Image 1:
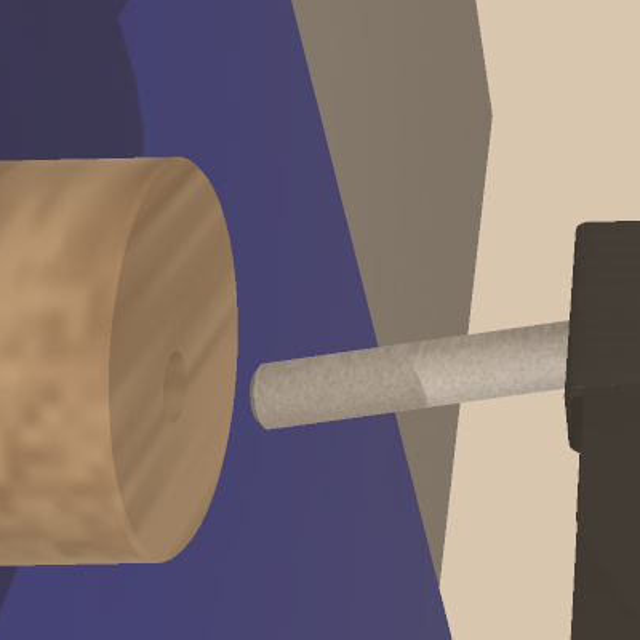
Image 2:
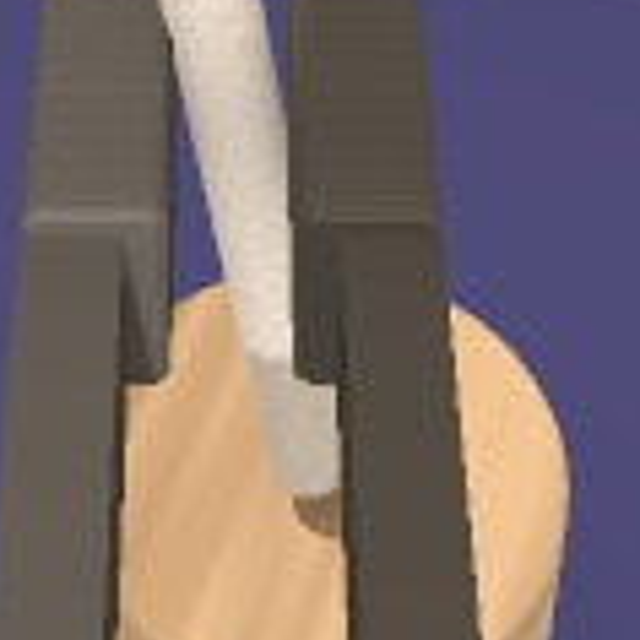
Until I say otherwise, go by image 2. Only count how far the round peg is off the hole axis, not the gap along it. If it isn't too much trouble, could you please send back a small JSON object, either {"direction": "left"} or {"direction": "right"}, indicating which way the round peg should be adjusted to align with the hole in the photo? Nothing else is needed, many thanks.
{"direction": "right"}

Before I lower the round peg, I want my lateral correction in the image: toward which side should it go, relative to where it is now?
The right.

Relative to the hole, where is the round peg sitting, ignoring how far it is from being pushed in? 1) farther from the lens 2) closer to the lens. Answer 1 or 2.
2

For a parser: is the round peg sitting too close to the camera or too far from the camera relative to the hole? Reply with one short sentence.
It is too close to the camera.

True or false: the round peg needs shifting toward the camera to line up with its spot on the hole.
False

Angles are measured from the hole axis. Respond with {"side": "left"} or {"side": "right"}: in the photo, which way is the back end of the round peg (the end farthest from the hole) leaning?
{"side": "left"}

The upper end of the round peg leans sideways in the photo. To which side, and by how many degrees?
Left, 8.8°

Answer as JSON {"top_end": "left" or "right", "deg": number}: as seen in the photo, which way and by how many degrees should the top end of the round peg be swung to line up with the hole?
{"top_end": "right", "deg": 8.8}
